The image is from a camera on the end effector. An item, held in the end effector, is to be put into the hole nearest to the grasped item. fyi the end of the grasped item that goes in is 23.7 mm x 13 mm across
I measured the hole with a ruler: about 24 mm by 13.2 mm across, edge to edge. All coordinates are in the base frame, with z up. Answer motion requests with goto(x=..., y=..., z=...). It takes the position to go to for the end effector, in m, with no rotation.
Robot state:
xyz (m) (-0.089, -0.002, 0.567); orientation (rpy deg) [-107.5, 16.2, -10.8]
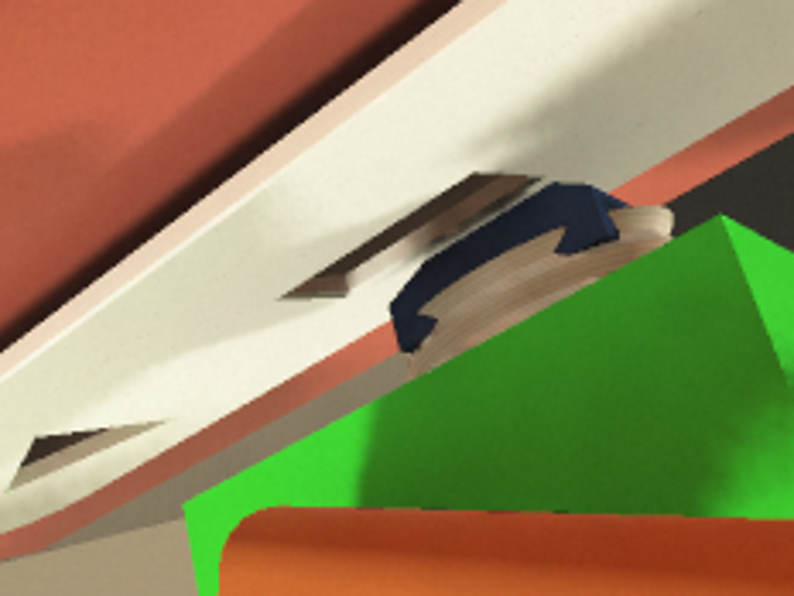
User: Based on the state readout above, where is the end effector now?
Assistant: (-0.089, -0.002, 0.567)
